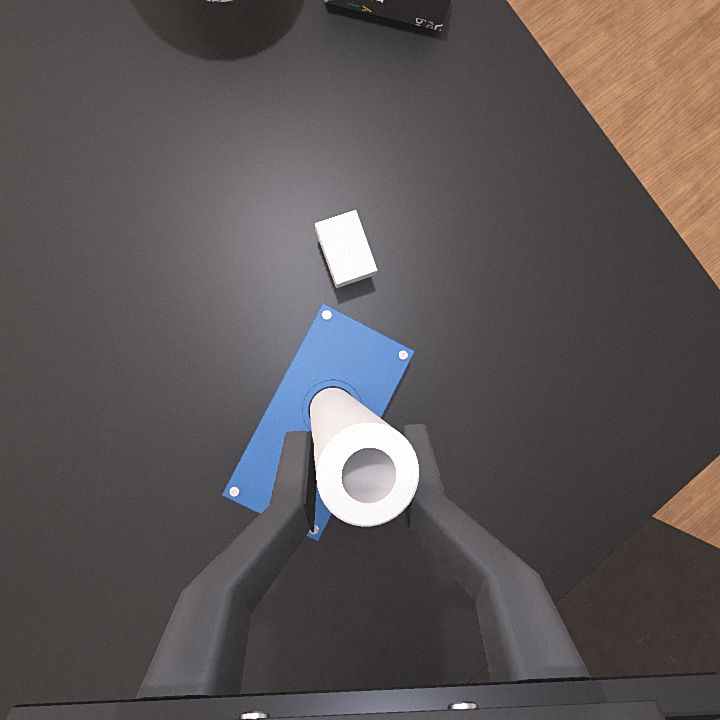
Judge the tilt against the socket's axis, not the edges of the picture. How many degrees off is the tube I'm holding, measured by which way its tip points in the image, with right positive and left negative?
-2.6°
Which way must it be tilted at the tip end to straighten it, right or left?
right
